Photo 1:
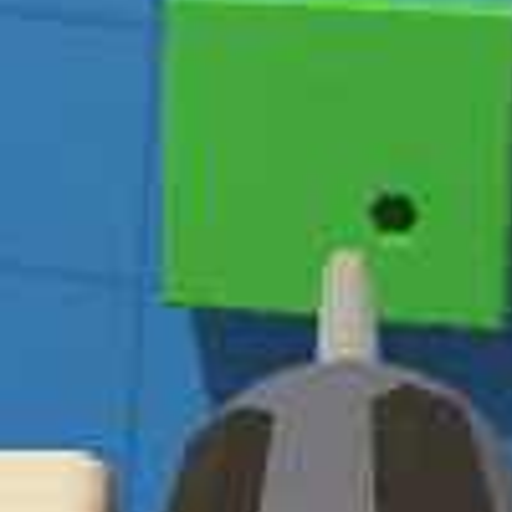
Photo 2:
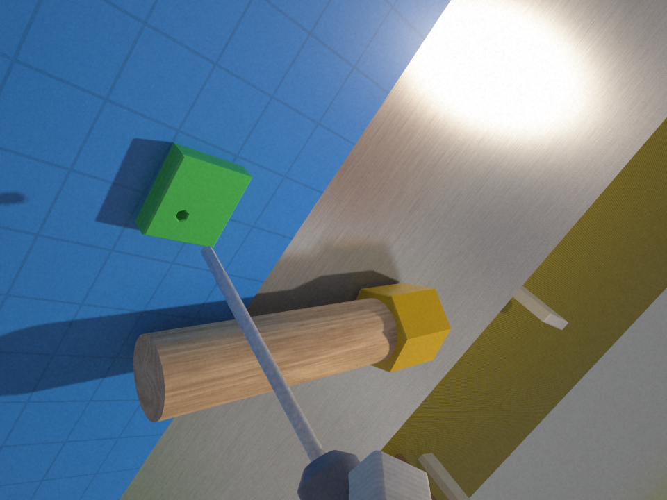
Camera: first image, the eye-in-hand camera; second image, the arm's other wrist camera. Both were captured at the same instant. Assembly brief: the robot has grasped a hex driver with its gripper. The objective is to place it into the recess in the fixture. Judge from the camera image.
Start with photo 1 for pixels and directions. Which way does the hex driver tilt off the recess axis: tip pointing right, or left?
left
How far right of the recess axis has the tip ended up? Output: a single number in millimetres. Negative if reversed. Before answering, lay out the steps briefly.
Tip at (348, 272), recess at (393, 218)
Gap along the axis ≈ 18.1 mm
Pushed straight in, it lands at (387, 218)
Its miss has a component of 6.6 px left
Scale that way ≈ 12.88 px/mm
Offset = 6.6 / 12.88 = 0.5 mm
So: -0.5
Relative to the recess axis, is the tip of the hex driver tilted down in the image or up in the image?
down
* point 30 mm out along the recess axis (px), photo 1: (325, 315)
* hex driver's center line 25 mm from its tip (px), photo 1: (348, 339)
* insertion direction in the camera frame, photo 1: [0.19, -0.33, 0.93]
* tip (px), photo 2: (206, 249)
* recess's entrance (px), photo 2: (181, 216)
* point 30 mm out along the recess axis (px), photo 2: (223, 277)
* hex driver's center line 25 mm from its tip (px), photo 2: (244, 320)
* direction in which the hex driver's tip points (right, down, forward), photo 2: [-0.50, -0.70, 0.50]
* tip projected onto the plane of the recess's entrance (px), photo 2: (182, 214)
